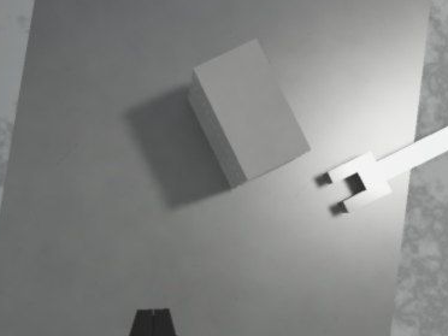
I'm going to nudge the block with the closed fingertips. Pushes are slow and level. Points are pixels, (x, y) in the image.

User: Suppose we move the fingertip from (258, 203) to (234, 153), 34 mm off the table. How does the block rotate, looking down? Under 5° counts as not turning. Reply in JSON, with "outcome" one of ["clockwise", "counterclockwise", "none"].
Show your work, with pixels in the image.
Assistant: In the image, it goes mostly up.
The center of mass is at (243, 121).
The push's line passes left of the center of mass.
Pushing up, left of the center of mass, turns it clockwise.
Answer: {"outcome": "clockwise"}
